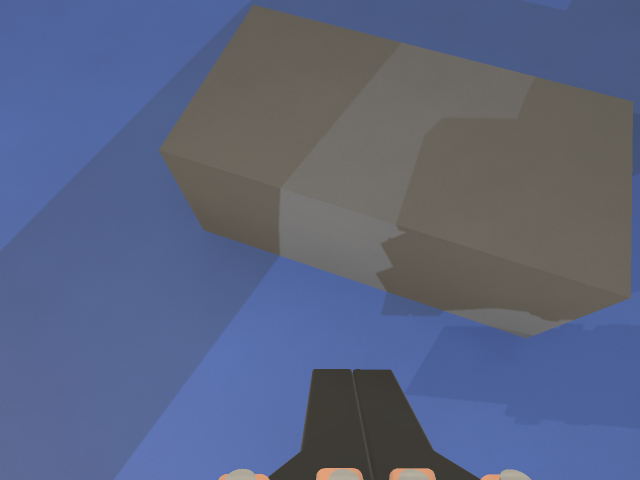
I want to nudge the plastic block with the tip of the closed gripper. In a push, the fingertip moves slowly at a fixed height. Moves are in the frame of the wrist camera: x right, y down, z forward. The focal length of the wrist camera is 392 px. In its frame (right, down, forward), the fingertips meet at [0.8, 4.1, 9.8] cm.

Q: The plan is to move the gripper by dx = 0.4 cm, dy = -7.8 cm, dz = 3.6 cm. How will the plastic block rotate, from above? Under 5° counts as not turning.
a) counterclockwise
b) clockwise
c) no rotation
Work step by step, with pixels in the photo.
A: The push goes from [351, 403] to [353, 132].
In the photo, it goes mostly up.
The center of mass is at [391, 173].
The push's line passes left of the center of mass.
Pushing up, left of the center of mass, turns it clockwise.
Answer: b

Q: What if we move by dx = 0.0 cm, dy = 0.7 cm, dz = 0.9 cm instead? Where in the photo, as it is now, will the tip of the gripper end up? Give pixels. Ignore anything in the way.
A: [348, 414]
